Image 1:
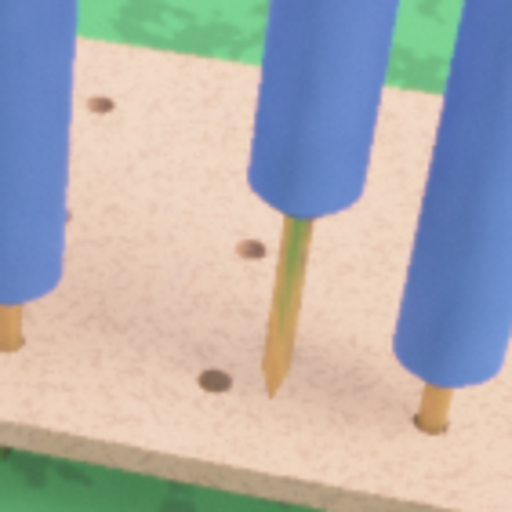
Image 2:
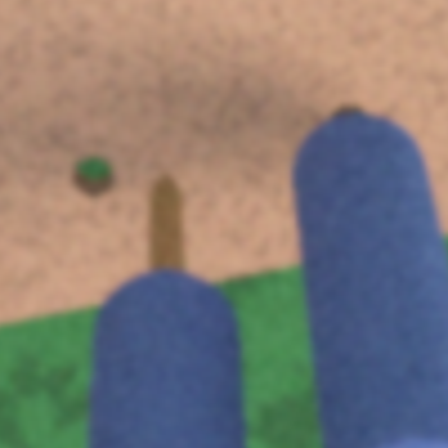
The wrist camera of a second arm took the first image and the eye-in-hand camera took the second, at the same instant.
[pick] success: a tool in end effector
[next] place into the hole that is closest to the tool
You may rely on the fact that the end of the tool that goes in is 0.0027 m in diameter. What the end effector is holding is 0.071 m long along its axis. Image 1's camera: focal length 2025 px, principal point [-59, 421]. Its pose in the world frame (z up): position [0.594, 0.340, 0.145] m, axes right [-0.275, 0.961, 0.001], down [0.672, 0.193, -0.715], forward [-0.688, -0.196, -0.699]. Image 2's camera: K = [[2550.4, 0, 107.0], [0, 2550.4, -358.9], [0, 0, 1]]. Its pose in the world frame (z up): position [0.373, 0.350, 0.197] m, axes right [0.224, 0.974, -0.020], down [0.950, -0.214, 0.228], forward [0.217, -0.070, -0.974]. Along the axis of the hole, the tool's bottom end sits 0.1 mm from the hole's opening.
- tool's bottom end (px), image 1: [271, 397]
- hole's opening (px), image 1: [214, 381]
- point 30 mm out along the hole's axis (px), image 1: [249, 117]
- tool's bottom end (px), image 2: [165, 174]
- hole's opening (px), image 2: [94, 177]
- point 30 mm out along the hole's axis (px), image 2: [82, 376]
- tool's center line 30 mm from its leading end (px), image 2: [166, 373]
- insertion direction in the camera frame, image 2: [0.02, -0.23, 0.97]
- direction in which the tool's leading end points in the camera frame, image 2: [0.02, -0.23, 0.97]
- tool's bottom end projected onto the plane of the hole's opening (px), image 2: [165, 173]
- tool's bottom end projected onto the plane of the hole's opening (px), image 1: [270, 398]
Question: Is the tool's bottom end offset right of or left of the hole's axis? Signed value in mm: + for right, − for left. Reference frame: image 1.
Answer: 5.3
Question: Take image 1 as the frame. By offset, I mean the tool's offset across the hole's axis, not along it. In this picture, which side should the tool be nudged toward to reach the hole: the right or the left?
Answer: It should be nudged toward the left.
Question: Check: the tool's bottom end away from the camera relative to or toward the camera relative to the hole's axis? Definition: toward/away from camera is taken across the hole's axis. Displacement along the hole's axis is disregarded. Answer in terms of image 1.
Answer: toward
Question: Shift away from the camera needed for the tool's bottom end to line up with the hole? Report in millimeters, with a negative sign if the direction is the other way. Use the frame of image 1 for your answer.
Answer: 1.3
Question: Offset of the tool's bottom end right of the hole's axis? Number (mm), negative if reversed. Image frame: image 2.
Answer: 5.5
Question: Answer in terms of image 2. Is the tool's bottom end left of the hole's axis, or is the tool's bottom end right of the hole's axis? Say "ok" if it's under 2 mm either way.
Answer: right
